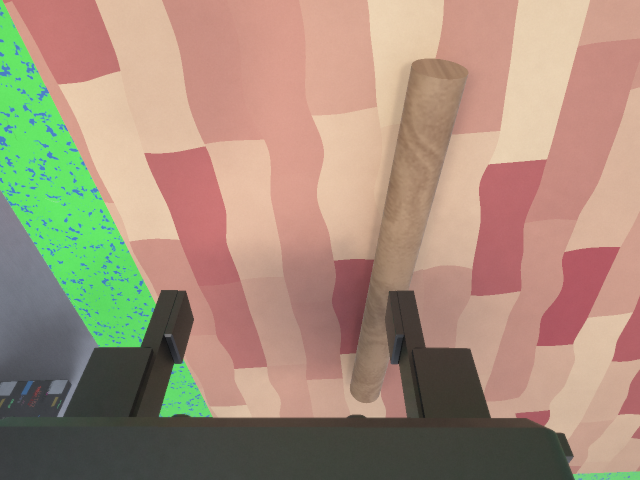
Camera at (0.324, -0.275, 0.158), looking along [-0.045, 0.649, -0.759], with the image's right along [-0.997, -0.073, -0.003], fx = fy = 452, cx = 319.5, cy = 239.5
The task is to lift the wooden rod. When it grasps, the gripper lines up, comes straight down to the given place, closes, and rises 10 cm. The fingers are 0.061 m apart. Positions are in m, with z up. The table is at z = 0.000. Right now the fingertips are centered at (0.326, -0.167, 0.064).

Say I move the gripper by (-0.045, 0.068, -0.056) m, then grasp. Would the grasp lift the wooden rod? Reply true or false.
true

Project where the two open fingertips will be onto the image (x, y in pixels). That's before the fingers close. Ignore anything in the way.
(319, 314) and (439, 314)

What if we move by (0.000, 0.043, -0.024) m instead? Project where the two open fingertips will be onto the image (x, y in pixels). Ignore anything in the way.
(215, 328) and (362, 329)

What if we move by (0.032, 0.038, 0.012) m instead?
(99, 400) and (277, 400)

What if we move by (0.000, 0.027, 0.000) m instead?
(200, 356) and (374, 356)
